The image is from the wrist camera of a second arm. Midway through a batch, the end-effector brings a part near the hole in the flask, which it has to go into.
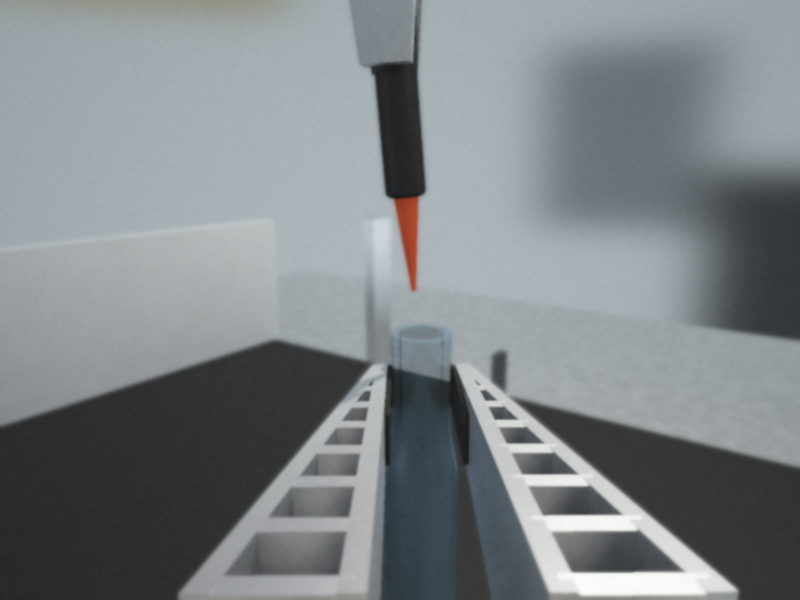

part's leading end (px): [413, 290]
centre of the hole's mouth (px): [421, 332]
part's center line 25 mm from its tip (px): [406, 205]
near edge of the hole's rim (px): [421, 339]
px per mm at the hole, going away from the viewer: 1.1
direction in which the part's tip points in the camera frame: [0.09, 0.96, 0.26]
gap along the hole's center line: 11.5 mm
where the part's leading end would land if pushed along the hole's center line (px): [413, 328]
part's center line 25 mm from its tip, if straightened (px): [413, 205]
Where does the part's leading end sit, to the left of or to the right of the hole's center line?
left
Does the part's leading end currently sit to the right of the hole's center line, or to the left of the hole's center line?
left
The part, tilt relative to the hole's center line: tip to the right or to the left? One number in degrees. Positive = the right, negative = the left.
5
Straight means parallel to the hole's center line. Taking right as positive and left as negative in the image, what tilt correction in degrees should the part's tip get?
-5°
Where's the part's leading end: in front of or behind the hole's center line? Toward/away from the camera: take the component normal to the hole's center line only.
behind
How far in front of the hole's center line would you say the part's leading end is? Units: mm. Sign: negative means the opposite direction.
-4.3
